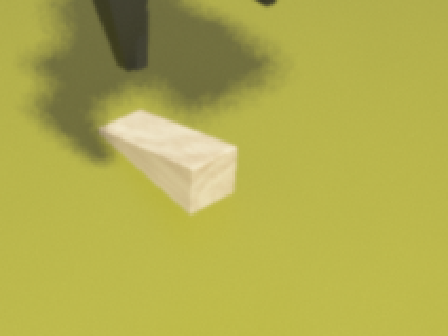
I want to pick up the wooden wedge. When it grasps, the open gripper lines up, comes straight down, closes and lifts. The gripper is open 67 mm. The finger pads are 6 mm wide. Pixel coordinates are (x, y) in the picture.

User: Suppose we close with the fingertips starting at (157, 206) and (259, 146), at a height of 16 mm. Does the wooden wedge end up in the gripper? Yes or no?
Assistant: Yes
